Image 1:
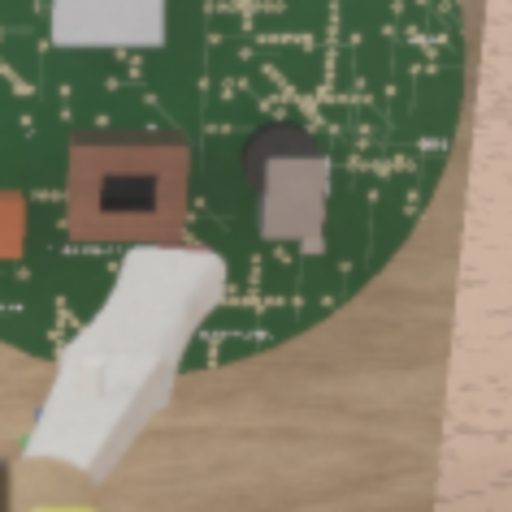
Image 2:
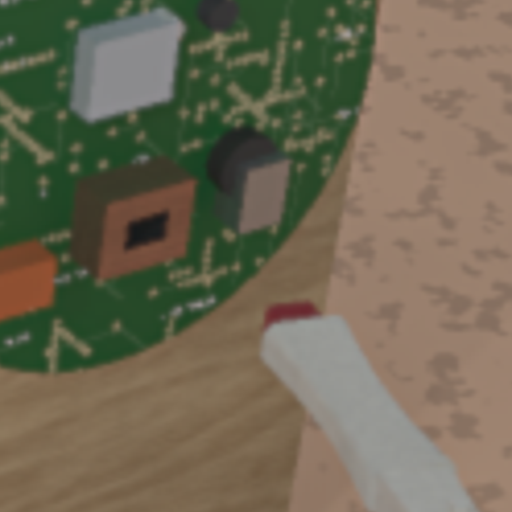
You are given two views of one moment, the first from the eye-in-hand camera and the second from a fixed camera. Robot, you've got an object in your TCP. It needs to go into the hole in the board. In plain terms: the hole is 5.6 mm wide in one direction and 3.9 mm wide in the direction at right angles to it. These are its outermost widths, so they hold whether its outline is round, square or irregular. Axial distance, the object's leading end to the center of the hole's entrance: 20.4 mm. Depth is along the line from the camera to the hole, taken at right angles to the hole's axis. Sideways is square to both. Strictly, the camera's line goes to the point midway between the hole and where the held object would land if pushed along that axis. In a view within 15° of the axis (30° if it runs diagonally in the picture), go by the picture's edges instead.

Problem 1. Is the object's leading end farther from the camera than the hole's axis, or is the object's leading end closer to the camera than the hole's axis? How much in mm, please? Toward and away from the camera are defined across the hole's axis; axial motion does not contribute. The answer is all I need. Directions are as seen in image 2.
3 mm farther
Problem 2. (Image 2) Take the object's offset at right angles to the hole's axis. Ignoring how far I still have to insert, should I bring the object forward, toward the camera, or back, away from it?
I should bring it forward.
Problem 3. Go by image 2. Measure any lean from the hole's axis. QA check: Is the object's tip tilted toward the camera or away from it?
The tip is tilted 12° away from the camera.
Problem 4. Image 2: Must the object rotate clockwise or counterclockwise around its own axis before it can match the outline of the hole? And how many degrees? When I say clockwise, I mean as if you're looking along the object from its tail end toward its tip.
0 degrees
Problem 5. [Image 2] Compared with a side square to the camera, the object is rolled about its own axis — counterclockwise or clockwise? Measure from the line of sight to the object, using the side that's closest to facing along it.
Clockwise
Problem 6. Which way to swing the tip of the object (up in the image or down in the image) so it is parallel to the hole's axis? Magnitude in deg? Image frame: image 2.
9 degrees down
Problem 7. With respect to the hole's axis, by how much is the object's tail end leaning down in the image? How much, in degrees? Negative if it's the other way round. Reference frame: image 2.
9
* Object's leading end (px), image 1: x=183, y=260
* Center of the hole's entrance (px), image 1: x=128, y=193
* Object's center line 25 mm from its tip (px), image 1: x=131, y=348
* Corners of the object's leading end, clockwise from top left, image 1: x=156, y=241, x=210, y=245, x=209, y=280, x=155, y=275
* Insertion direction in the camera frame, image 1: [0.00, -0.44, 0.90]
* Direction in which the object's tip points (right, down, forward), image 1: [0.26, -0.40, 0.88]
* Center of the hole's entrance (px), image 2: x=146, y=230
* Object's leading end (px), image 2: x=285, y=315
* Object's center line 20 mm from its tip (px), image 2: x=360, y=418
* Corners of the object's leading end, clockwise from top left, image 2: x=265, y=304, x=309, y=299, x=305, y=325, x=261, y=331
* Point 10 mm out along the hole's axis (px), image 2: x=199, y=274
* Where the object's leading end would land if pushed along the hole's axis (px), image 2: x=173, y=223
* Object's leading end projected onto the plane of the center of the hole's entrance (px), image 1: x=164, y=194
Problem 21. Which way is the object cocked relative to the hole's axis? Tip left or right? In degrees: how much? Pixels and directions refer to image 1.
14 degrees right
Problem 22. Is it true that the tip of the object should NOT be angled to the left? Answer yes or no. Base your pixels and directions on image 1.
no
